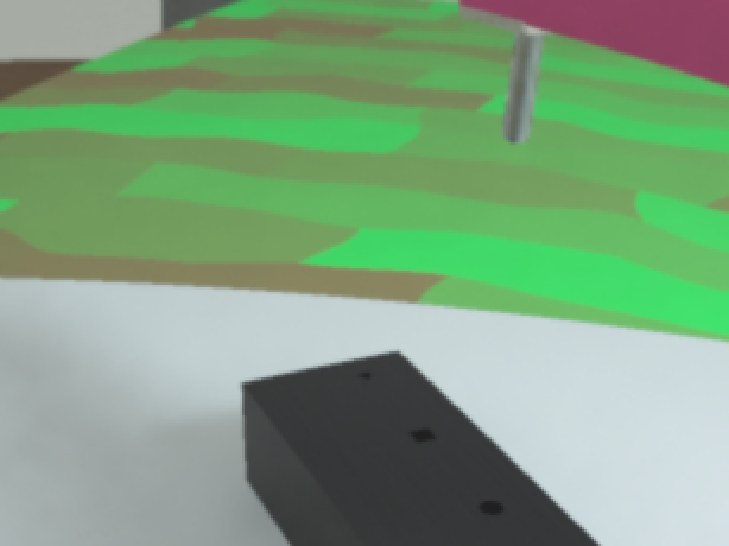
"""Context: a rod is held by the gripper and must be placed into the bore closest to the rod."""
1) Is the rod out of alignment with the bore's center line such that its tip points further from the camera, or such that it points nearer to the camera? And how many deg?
1° further
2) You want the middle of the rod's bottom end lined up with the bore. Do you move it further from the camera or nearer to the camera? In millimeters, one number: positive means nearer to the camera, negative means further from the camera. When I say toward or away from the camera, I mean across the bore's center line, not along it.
3.3
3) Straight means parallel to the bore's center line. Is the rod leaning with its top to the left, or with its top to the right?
Top to the right
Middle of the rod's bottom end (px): [513, 142]
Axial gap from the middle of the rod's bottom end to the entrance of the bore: 77.2 mm
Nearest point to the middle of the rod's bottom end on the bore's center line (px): [527, 149]
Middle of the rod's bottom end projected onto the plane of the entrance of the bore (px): [480, 497]
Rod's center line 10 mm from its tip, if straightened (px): [519, 89]
